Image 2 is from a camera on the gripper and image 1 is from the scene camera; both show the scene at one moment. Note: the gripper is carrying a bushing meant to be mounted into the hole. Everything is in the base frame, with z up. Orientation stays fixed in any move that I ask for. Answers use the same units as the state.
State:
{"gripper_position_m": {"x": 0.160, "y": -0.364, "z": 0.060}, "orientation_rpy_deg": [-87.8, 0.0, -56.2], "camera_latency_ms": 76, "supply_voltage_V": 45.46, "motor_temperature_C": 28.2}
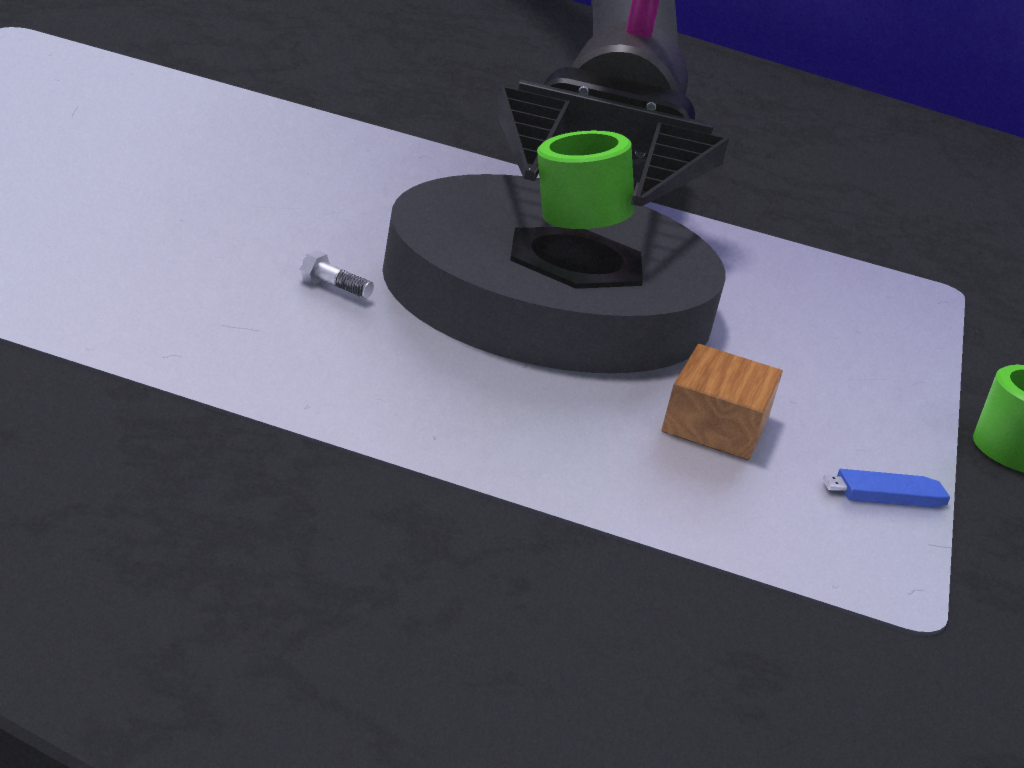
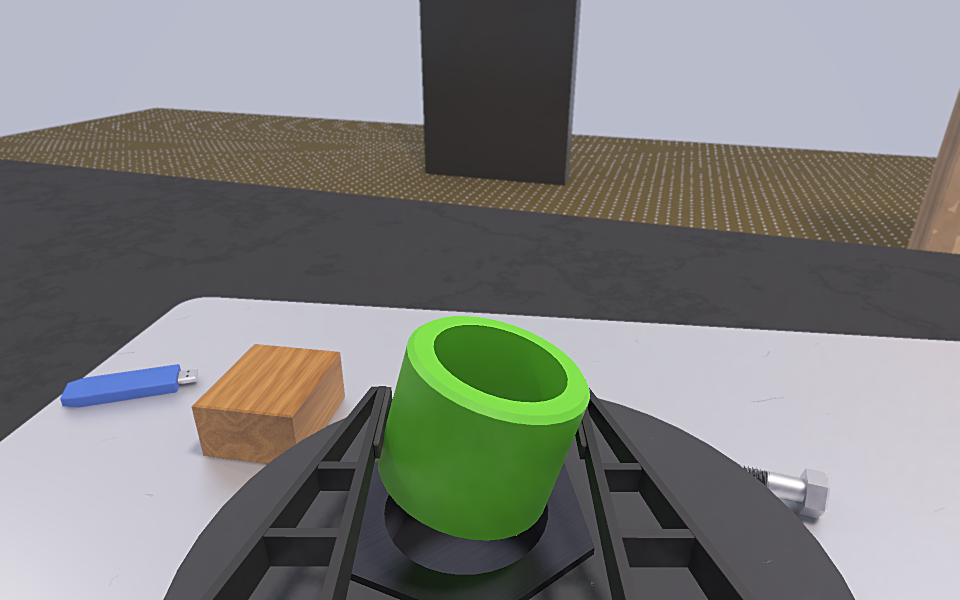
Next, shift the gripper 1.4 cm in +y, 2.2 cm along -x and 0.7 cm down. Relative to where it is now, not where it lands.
{"x": -0.022, "y": 0.014, "z": -0.007}
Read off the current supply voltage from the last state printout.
45.46 V
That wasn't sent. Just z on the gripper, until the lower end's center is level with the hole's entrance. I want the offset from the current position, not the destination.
{"x": 0.000, "y": 0.000, "z": -0.017}
